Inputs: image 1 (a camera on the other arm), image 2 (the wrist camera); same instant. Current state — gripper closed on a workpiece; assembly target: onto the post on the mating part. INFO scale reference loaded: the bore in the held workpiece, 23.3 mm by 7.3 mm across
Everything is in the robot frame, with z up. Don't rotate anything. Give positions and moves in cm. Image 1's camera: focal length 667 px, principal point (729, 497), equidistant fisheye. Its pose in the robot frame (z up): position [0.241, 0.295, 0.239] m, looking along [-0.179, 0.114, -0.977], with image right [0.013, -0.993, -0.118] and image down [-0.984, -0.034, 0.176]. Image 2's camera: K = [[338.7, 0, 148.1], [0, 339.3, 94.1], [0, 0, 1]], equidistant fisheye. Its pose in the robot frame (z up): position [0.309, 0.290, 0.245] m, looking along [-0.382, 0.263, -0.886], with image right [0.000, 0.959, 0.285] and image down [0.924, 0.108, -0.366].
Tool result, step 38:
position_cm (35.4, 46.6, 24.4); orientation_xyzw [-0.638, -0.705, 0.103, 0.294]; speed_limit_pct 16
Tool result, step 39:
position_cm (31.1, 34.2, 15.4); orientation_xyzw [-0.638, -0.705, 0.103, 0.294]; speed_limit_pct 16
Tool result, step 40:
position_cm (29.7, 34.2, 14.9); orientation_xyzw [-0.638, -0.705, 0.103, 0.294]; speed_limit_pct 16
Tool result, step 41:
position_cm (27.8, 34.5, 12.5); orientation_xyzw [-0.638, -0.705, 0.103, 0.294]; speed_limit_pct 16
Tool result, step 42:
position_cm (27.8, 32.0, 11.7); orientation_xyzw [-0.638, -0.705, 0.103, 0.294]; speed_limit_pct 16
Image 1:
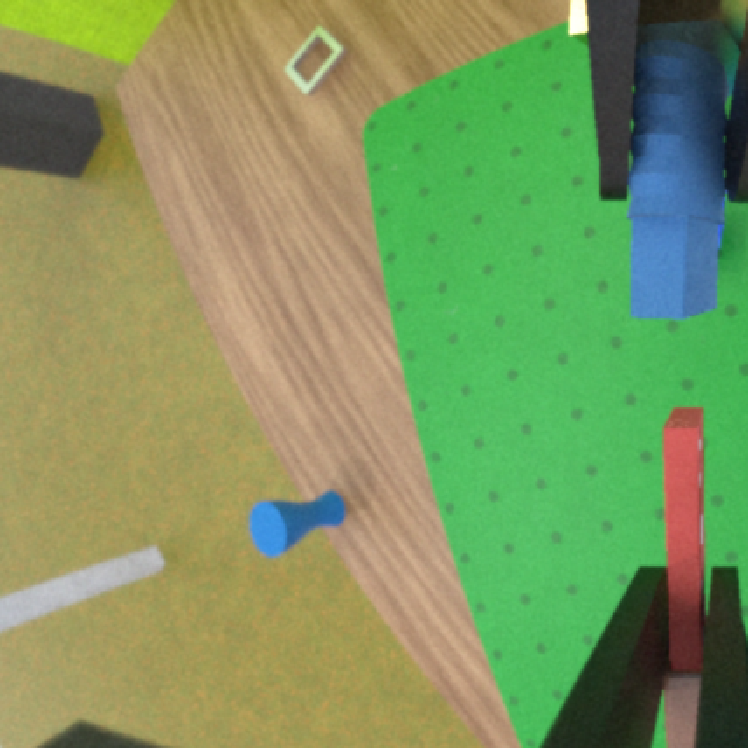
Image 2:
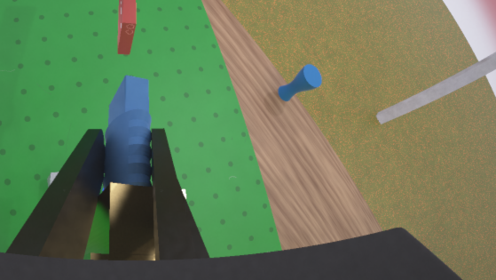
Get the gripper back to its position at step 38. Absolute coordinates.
(35.4, 46.6, 24.4)

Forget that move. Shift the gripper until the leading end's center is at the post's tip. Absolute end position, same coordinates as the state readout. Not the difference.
(25.9, 31.6, 12.9)

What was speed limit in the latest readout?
16%

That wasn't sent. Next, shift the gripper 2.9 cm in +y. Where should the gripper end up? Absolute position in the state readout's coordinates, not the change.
(27.8, 34.9, 11.7)
